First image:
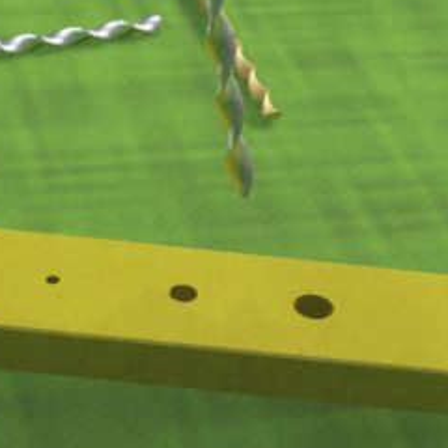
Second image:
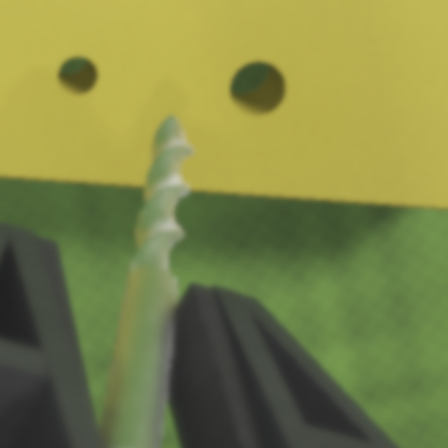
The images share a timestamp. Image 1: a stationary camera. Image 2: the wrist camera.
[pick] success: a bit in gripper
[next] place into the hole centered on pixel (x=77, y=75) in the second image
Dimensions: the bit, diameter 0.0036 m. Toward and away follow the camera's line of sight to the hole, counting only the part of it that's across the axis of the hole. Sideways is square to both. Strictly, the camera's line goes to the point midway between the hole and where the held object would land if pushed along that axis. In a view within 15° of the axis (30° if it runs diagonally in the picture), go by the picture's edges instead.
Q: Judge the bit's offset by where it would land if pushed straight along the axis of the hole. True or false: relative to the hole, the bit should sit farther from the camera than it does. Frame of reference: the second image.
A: False
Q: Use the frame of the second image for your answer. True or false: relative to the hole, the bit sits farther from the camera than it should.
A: True
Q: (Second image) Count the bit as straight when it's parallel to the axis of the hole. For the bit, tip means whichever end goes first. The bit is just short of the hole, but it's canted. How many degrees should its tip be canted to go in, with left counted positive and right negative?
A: +12°
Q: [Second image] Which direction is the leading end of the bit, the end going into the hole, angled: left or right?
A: right
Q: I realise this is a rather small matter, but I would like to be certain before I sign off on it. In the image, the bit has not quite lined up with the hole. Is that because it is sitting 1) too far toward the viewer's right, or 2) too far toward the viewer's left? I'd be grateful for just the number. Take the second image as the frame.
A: 1
